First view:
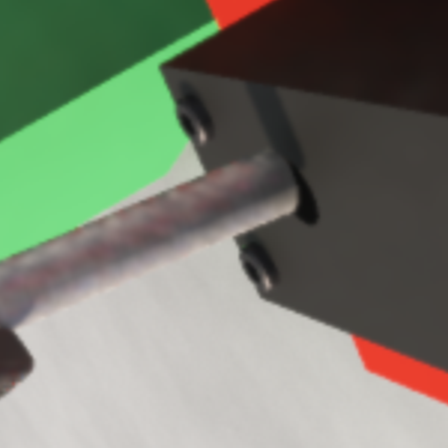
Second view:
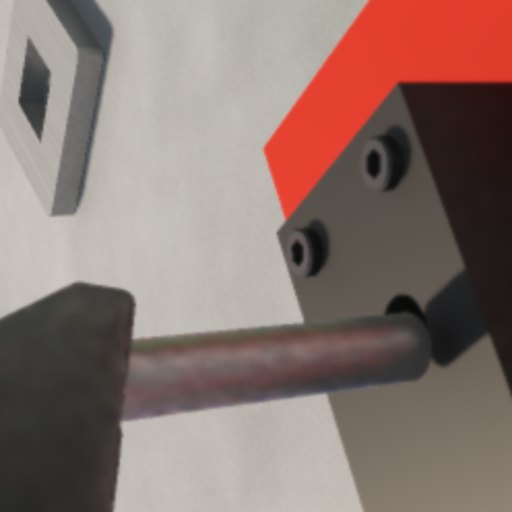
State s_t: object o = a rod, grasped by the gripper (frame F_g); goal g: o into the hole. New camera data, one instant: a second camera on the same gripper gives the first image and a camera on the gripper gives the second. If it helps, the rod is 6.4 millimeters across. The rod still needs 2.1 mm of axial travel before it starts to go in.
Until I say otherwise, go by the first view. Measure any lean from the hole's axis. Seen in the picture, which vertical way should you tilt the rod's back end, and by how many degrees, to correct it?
Down, 7°

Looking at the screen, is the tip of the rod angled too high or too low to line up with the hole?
Too low

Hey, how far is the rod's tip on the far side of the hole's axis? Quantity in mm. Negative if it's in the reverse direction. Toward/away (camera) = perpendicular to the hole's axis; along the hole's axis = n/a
-3.2

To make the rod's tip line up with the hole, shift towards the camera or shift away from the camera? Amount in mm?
Away, 3.2 mm

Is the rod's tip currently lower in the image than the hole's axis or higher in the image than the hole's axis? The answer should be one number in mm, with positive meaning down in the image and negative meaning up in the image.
-1.6

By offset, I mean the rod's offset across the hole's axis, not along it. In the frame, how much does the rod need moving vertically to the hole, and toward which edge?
1.6 mm, toward the bottom edge

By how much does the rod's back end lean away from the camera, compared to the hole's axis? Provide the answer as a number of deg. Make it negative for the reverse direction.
-7

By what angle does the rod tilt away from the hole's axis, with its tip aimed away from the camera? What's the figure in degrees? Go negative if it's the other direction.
7

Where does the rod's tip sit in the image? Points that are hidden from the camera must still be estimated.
[277, 180]

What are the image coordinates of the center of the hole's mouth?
[294, 190]

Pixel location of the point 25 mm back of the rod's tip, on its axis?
[49, 277]

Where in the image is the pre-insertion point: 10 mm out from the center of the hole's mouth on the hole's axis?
[208, 240]

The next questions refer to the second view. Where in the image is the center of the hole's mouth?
[404, 334]

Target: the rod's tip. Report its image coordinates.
[407, 347]

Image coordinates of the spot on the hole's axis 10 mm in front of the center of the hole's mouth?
[314, 343]

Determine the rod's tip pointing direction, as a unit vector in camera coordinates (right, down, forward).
[0.79, -0.09, 0.60]

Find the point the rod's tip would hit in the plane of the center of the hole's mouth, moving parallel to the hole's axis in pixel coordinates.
[425, 345]

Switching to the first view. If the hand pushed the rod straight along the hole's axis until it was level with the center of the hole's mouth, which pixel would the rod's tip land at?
[295, 169]
